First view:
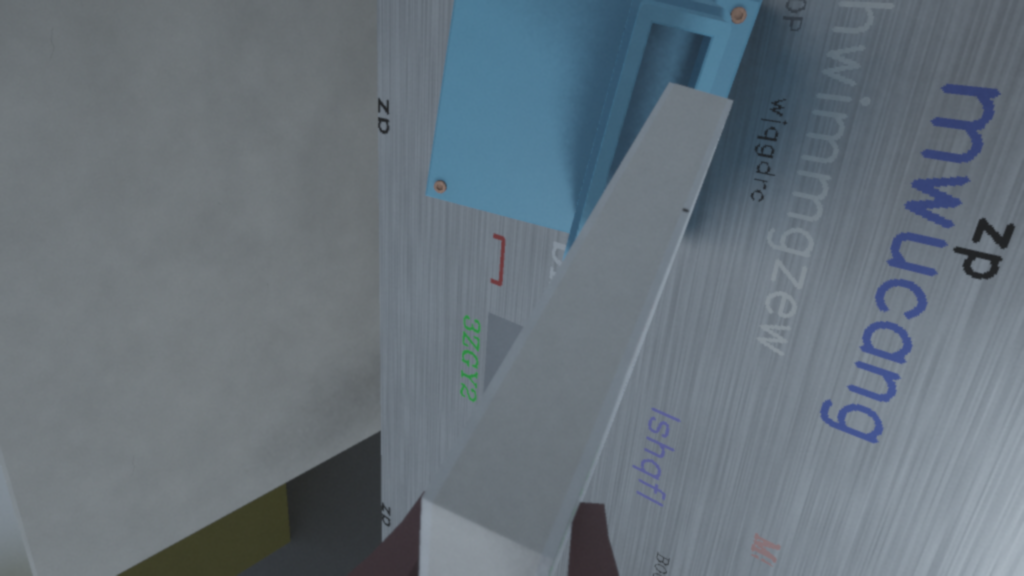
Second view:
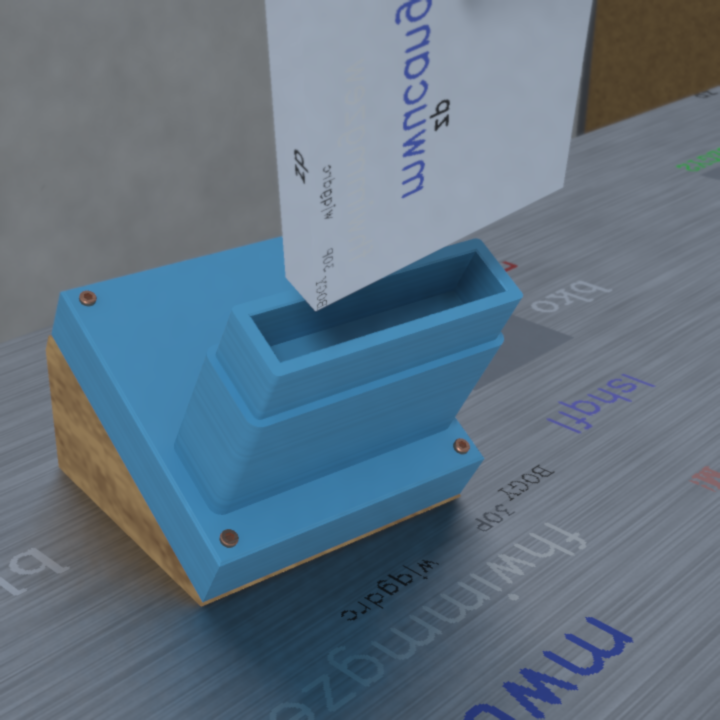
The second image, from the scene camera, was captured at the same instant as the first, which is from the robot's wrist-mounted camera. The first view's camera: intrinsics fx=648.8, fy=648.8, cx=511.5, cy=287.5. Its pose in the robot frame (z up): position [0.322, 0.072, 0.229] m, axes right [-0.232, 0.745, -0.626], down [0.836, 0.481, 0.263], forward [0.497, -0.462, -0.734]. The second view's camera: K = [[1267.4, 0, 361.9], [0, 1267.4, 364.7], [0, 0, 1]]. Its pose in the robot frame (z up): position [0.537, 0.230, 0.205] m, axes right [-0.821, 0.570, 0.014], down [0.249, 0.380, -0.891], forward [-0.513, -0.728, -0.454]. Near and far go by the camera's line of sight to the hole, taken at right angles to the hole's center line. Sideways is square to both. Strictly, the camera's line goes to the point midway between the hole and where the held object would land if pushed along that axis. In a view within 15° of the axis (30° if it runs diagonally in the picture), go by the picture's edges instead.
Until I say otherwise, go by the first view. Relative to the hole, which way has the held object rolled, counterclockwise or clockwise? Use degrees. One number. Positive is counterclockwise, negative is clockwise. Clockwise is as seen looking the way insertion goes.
1
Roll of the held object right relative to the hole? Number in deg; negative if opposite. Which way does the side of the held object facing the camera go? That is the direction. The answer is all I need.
-1
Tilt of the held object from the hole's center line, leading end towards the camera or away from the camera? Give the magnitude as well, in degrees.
towards, 11°
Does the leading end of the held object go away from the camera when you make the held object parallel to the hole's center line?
yes
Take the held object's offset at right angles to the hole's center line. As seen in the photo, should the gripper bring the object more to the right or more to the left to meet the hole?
It should bring it more to the left.
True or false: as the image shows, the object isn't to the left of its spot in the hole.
True
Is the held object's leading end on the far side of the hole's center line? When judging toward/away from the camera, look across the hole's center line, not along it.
yes
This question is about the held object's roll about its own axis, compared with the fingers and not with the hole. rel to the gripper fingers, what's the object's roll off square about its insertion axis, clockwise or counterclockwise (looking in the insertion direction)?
clockwise
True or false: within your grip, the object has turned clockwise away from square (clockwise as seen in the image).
True
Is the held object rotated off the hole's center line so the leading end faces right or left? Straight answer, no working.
right
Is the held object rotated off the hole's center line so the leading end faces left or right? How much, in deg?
right, 14°
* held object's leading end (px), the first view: (652, 236)
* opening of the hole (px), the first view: (637, 171)
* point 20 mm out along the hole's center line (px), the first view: (637, 197)
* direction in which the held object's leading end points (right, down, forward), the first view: [0.39, -0.60, 0.70]
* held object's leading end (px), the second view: (428, 231)
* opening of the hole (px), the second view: (385, 301)
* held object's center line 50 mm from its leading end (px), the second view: (438, 40)
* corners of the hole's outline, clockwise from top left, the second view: (250, 315), (476, 250), (506, 289), (280, 361)
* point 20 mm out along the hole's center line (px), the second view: (413, 246)
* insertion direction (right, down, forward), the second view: [-0.31, 0.60, 0.74]
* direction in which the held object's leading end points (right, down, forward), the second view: [0.00, 0.64, 0.77]
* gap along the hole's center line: 31.2 mm
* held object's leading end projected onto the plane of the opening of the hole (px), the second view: (383, 319)
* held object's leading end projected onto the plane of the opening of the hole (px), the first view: (651, 190)
